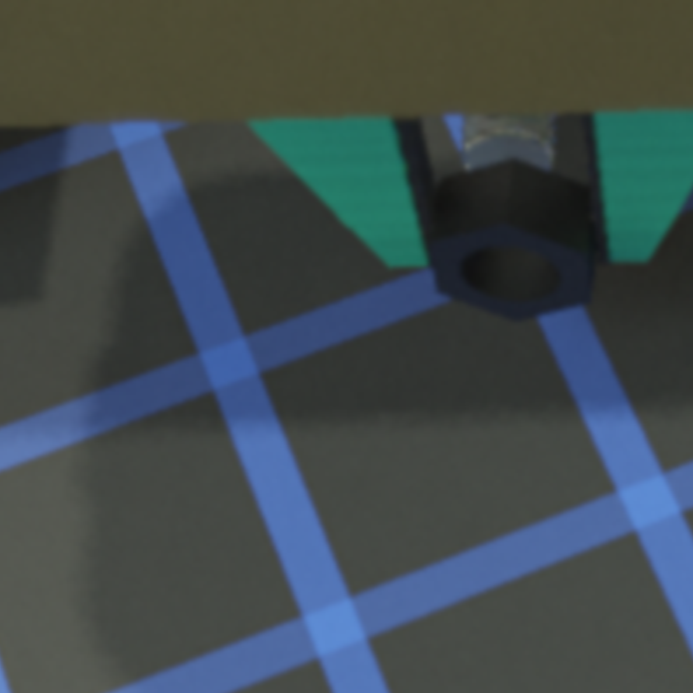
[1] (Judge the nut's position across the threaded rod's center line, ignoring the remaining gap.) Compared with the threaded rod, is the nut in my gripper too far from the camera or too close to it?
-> It's too close to the camera.

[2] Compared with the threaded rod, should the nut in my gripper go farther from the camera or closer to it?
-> It should go farther from the camera.

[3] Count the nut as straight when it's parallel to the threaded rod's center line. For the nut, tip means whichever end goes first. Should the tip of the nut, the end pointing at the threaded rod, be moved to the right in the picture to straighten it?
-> No

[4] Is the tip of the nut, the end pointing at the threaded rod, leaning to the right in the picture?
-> Yes

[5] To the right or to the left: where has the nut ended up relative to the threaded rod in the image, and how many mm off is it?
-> To the right, 1.2 mm

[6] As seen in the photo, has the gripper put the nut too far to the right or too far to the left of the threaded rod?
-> It has put it too far to the right.
